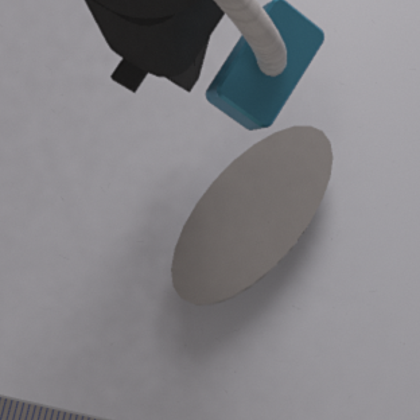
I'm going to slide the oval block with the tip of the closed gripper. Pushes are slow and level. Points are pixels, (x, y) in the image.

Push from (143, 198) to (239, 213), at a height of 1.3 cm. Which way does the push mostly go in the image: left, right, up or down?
right

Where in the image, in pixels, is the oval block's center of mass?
(253, 216)

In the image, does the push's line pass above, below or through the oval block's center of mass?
Through it

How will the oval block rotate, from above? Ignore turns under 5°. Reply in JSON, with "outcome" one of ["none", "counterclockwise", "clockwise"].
{"outcome": "none"}
